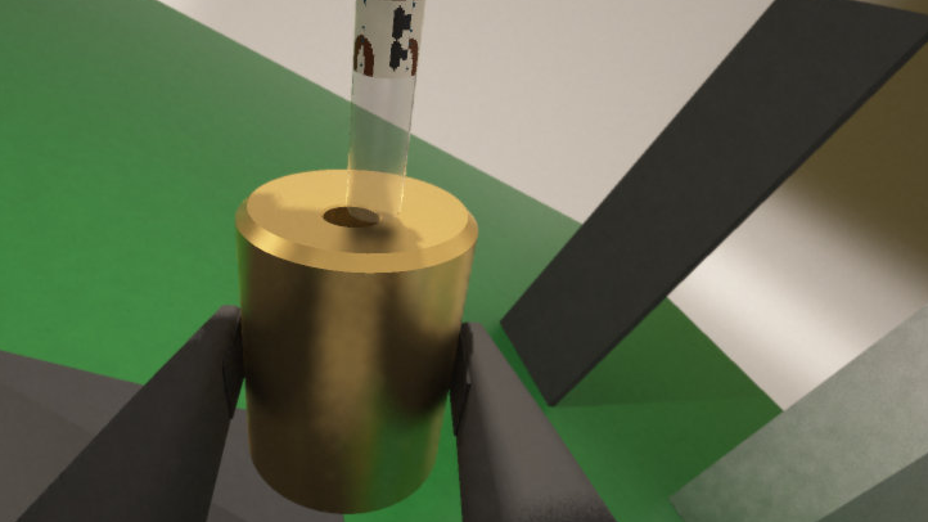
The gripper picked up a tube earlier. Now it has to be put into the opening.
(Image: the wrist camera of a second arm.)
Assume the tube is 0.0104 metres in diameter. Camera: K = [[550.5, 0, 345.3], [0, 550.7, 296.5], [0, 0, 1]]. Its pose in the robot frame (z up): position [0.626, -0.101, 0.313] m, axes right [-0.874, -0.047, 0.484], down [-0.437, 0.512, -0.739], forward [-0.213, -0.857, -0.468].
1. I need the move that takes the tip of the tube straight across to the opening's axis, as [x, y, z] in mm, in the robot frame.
[3.7, -1.4, -1.8]
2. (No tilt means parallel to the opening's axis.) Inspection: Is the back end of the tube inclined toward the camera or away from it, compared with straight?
The back end is inclined 6.6° toward the camera.
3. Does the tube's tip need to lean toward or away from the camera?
It needs to lean toward the camera.
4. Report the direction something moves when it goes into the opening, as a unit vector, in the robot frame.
[-0.44, 0.00, -0.90]
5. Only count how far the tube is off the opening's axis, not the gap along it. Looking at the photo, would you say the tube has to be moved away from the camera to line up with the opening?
Yes
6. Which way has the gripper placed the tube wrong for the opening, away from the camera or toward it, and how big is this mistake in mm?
Toward the camera, 1.4 mm.
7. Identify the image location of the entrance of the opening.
[351, 215]
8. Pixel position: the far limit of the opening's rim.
[352, 204]
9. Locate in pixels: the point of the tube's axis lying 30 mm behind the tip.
[387, 39]
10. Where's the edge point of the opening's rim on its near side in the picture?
[350, 226]
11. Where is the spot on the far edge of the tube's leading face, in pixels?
[373, 198]
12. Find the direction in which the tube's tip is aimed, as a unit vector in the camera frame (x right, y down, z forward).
[-0.04, 0.79, 0.61]
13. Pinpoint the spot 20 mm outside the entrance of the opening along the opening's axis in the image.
[357, 108]
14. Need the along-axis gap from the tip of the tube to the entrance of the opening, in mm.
1.9 mm
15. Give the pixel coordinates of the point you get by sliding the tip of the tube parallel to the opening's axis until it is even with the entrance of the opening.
[372, 219]
